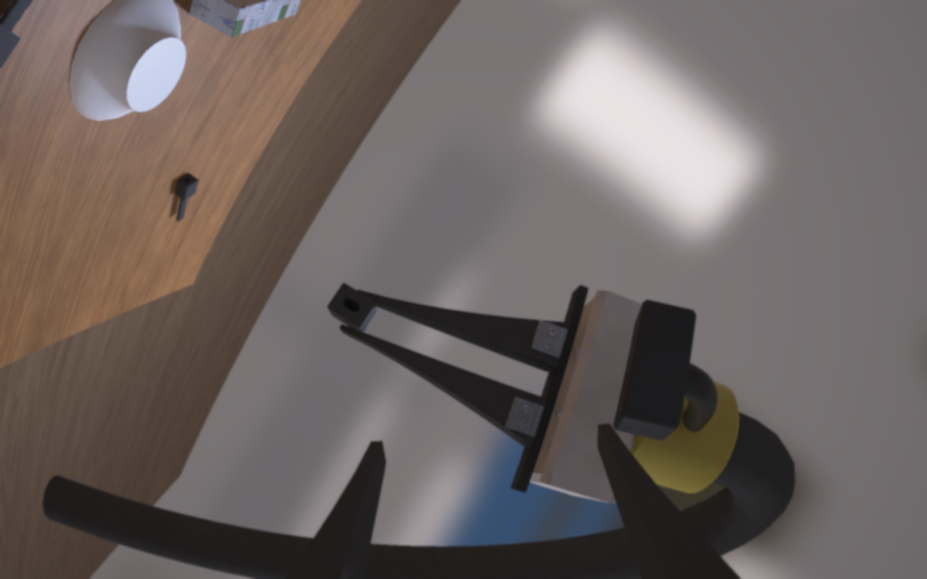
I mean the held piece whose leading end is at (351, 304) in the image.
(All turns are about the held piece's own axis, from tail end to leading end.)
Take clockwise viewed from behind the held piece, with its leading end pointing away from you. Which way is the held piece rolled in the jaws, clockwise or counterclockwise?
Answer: counterclockwise
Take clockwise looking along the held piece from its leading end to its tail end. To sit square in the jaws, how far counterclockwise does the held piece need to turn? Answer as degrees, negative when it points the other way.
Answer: 10
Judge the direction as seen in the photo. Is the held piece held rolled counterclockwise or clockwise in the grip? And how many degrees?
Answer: clockwise, 10°
